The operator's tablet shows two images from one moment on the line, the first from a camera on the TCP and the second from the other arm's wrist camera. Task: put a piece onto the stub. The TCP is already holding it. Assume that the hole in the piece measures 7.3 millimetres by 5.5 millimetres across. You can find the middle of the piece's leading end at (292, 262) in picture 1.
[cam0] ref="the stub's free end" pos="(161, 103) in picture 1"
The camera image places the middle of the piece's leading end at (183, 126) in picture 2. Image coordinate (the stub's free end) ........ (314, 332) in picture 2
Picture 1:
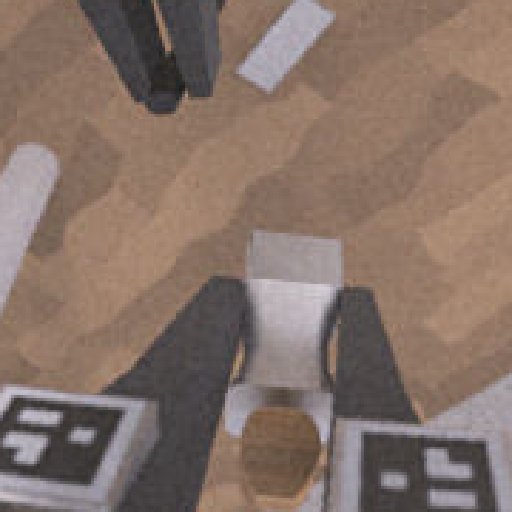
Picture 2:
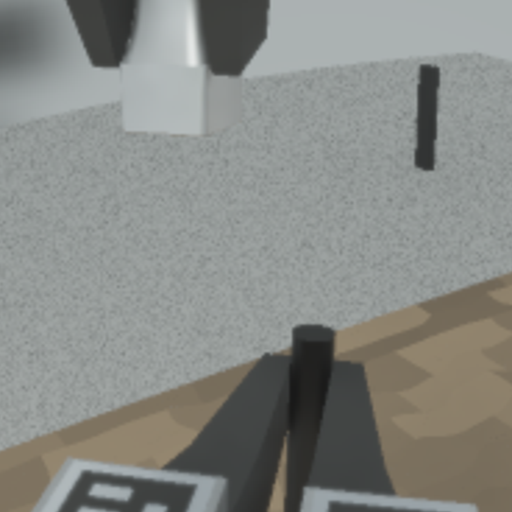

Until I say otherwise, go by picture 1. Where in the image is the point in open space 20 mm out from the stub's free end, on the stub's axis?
(134, 162)

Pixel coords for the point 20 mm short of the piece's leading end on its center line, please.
(285, 352)

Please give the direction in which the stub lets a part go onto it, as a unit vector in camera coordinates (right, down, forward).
[0.09, -0.71, 0.69]

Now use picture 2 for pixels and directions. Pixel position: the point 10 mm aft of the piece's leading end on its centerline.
(182, 67)

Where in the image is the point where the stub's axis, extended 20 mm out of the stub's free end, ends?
(322, 214)

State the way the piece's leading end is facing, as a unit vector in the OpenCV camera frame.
[-0.04, 0.86, 0.50]

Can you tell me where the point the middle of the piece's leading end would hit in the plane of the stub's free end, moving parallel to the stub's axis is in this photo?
(184, 263)

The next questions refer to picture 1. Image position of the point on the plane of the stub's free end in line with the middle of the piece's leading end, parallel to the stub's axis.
(306, 176)

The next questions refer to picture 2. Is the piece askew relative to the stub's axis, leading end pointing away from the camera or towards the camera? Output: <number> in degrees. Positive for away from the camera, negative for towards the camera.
-5

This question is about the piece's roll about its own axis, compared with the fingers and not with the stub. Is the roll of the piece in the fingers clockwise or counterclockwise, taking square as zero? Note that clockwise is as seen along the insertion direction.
clockwise

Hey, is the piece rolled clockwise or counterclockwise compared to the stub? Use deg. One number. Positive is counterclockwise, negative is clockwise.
-17

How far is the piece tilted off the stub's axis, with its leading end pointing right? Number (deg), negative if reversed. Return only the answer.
+2

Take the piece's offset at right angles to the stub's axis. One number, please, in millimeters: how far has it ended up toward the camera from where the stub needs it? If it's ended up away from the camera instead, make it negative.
-23.8 mm

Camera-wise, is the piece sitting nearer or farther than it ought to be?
farther

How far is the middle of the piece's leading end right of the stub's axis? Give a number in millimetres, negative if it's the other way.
-22.0

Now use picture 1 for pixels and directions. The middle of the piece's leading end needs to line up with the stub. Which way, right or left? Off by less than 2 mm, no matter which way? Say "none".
left

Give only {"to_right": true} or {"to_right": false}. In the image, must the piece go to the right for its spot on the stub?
{"to_right": false}
